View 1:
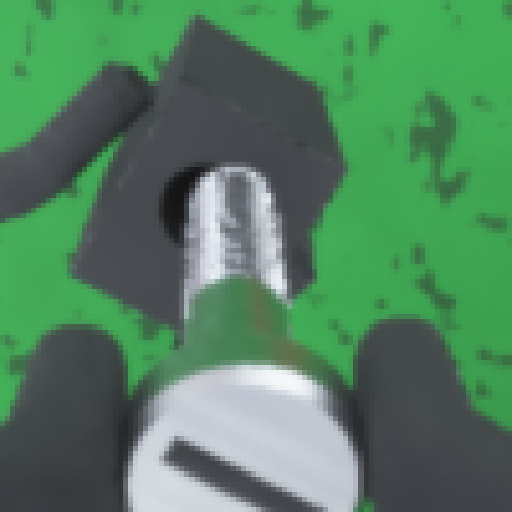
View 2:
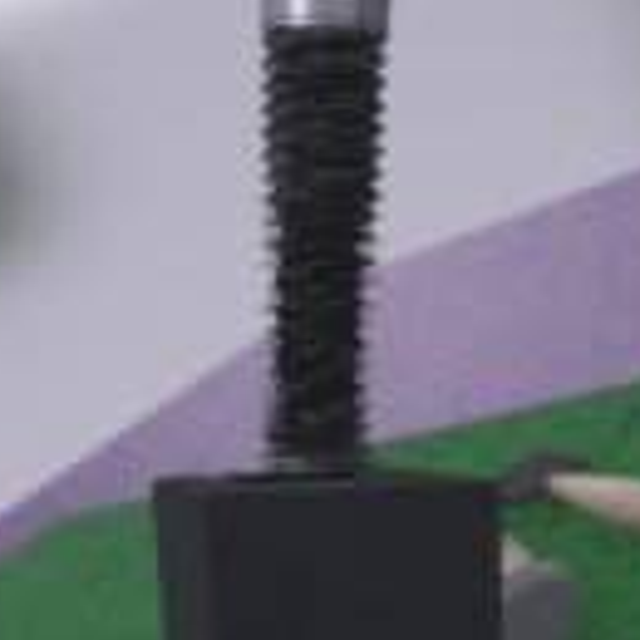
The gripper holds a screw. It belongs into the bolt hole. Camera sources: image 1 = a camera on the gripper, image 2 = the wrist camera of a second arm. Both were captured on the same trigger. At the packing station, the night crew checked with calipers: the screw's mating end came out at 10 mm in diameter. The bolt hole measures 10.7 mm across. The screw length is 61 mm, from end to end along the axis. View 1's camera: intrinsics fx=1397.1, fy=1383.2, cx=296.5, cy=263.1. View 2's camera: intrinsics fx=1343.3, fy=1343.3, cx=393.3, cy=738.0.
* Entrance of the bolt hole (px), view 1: [205, 209]
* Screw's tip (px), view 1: [232, 206]
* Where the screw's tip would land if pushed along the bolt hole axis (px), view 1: [232, 204]

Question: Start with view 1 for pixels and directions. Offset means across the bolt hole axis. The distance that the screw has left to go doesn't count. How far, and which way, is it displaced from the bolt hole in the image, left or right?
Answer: 3.1 mm right

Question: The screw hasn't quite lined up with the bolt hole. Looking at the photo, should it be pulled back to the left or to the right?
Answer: It should be pulled back to the left.
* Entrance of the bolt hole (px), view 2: [294, 477]
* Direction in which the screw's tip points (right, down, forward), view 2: [-0.04, 0.96, 0.29]
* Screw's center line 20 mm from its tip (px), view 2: [321, 203]
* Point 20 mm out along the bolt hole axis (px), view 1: [202, 260]
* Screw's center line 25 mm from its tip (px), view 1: [236, 293]
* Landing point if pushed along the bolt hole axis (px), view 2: [315, 474]
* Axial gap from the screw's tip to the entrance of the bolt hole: 1.0 mm
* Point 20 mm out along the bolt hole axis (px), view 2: [280, 213]
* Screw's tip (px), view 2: [315, 462]

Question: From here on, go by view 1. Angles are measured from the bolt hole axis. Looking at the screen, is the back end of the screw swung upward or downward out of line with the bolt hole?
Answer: downward

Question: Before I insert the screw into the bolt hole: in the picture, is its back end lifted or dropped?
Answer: Dropped

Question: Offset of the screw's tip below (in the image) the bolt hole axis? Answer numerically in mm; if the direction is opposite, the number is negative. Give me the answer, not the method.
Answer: -0.6

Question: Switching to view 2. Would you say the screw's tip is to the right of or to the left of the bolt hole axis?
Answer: Right

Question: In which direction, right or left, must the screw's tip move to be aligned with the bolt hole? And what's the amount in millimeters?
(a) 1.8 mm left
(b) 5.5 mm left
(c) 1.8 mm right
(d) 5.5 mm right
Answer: a

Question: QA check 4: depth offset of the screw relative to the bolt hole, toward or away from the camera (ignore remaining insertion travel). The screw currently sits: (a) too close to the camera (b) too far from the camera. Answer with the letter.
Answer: b

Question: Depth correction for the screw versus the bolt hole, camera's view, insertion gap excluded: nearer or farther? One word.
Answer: nearer
